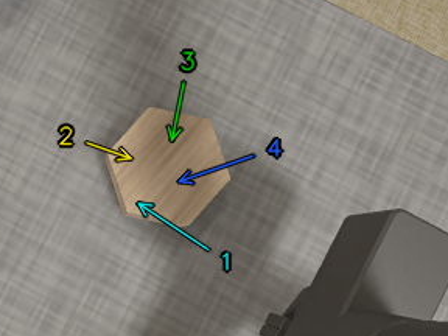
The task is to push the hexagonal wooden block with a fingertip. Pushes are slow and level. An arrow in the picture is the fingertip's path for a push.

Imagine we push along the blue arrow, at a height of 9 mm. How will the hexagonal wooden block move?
It slides, and turns clockwise by about 35° (seen from above).
